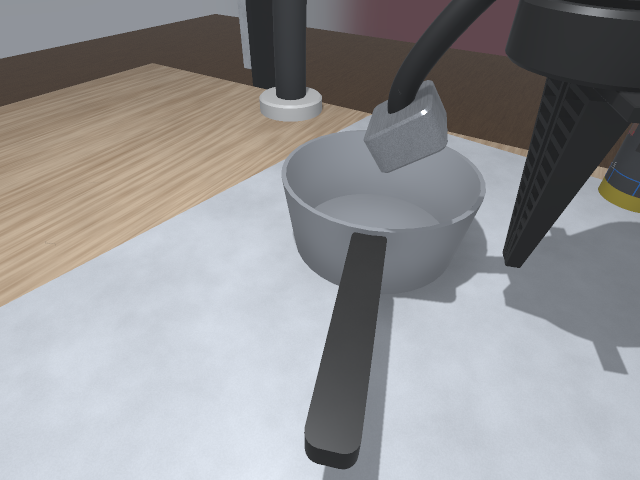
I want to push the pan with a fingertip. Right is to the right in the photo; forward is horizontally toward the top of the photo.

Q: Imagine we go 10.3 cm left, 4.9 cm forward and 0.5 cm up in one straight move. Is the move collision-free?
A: No.
